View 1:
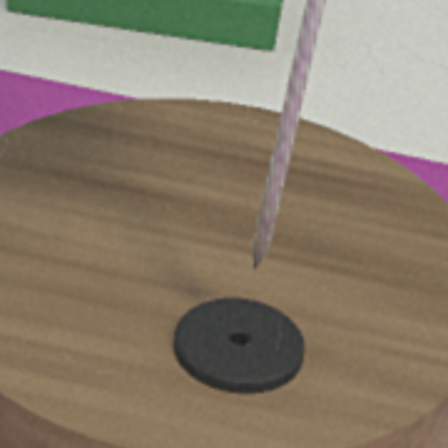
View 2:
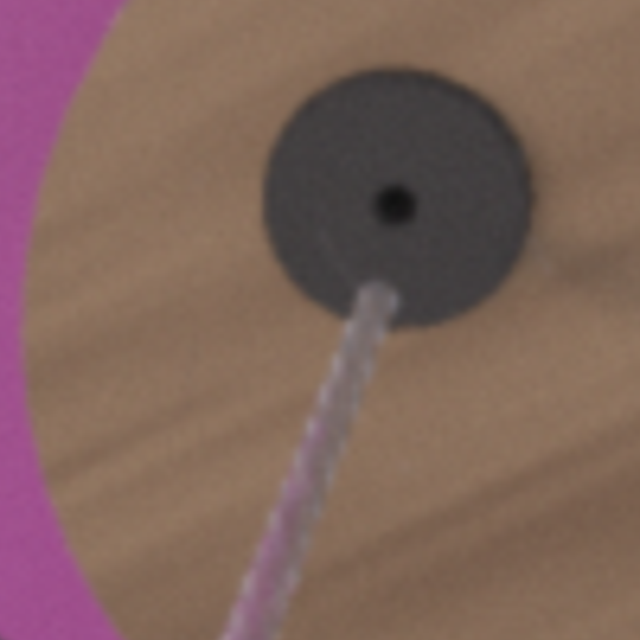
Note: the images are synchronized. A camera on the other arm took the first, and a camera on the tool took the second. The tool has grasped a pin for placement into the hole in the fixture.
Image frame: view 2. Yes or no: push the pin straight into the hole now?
No. Swing the pin's rear end 4 deg right, pivoting on its tip. Move the pin 0.7 mm to the near side. Then guide it straight in.
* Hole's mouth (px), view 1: (240, 337)
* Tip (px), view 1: (255, 268)
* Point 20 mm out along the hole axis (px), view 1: (264, 192)
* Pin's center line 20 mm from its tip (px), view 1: (289, 120)
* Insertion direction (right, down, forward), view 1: [-0.07, 0.66, 0.75]
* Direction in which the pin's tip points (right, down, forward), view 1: [-0.11, 0.61, 0.79]
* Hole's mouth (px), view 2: (396, 207)
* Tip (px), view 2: (384, 281)
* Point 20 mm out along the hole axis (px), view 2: (372, 345)
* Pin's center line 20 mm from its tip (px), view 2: (328, 430)
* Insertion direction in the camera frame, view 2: [0.00, -0.28, 0.96]
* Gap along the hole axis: 9.6 mm
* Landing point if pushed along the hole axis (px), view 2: (395, 219)
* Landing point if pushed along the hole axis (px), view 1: (244, 334)
